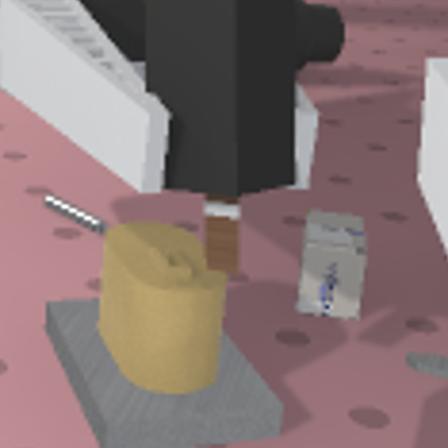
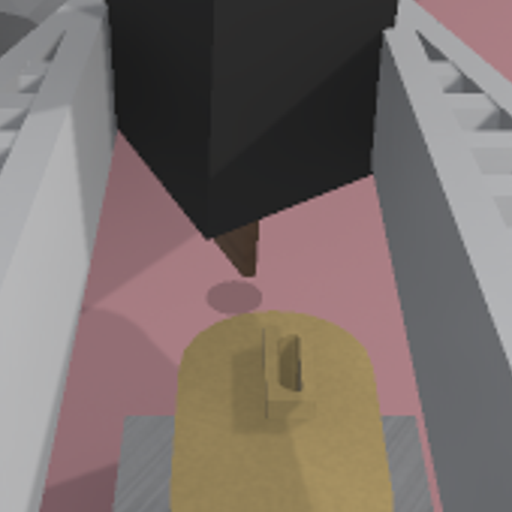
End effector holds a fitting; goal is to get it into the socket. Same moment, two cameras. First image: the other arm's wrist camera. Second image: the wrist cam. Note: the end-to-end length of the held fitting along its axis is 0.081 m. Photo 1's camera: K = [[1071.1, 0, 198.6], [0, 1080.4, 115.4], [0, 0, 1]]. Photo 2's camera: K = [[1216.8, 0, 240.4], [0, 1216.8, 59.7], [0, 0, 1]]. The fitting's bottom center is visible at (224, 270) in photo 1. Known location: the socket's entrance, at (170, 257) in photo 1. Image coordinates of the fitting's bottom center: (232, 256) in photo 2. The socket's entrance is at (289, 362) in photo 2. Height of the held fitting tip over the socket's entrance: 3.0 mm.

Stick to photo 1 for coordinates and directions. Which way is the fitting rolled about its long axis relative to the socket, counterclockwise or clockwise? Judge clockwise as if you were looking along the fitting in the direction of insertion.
counterclockwise

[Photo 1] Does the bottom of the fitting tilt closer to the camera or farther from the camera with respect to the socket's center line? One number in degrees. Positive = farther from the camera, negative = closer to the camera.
-10

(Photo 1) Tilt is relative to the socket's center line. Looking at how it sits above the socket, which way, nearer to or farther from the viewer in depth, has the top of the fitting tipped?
Away from the viewer

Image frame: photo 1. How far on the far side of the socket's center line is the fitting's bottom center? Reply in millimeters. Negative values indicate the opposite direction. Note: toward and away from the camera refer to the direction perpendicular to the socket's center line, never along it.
-11.3

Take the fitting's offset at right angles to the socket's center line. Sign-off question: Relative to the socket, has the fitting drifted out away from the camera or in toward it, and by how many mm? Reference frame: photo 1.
In toward the camera, 11.3 mm

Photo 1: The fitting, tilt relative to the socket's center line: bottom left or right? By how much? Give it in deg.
7° right

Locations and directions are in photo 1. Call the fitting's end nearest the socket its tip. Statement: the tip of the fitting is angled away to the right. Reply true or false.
true
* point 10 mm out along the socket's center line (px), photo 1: (174, 211)
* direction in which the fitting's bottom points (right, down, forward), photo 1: [0.02, 1.00, 0.08]
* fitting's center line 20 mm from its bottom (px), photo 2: (239, 117)
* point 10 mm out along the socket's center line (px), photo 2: (291, 280)
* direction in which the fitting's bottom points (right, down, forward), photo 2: [-0.04, 0.80, 0.60]
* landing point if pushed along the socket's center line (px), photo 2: (232, 279)
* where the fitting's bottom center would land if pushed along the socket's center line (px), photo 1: (222, 285)

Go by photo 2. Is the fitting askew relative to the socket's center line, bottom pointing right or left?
left

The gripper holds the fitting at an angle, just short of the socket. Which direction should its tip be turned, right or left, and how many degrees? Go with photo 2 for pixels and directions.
Right, 3 degrees
